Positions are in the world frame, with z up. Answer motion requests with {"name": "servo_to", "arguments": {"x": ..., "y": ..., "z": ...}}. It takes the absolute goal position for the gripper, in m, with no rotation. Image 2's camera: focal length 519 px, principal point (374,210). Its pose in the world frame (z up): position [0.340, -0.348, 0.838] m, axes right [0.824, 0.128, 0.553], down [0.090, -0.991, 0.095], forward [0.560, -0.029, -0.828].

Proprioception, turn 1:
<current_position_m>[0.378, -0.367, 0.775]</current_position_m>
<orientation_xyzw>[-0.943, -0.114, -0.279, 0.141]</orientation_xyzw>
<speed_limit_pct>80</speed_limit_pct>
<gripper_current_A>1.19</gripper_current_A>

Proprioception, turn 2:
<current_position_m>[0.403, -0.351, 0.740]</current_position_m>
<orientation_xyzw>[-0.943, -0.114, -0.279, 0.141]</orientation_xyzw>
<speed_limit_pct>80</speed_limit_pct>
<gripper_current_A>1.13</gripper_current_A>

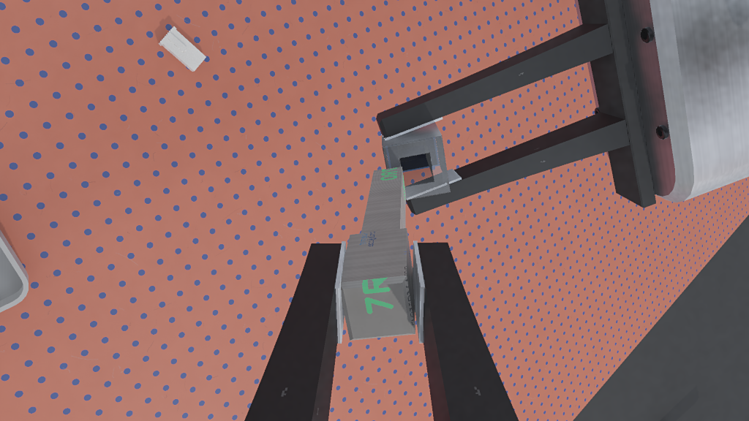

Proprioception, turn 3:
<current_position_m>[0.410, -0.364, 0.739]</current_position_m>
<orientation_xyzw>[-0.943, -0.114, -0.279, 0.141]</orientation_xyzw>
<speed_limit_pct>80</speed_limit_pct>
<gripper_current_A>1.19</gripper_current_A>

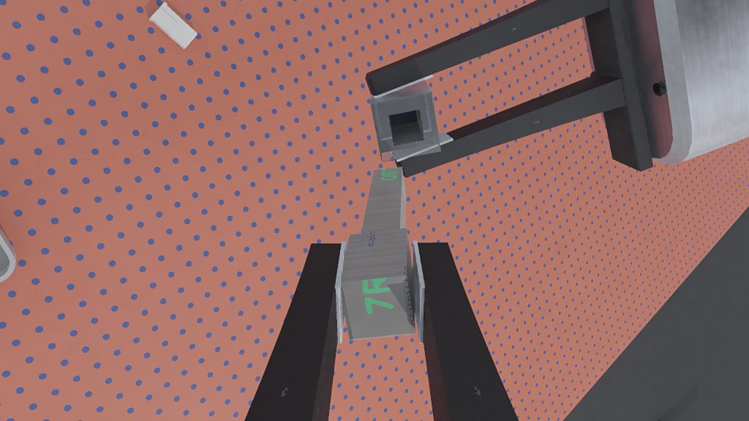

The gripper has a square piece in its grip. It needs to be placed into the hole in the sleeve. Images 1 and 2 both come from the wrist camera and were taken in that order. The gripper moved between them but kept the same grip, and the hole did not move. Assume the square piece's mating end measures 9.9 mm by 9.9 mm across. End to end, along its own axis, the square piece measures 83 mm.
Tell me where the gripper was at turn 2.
[0.403, -0.351, 0.740]
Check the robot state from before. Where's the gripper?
[0.410, -0.364, 0.739]
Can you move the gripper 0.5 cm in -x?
{"name": "servo_to", "arguments": {"x": 0.405, "y": -0.364, "z": 0.739}}
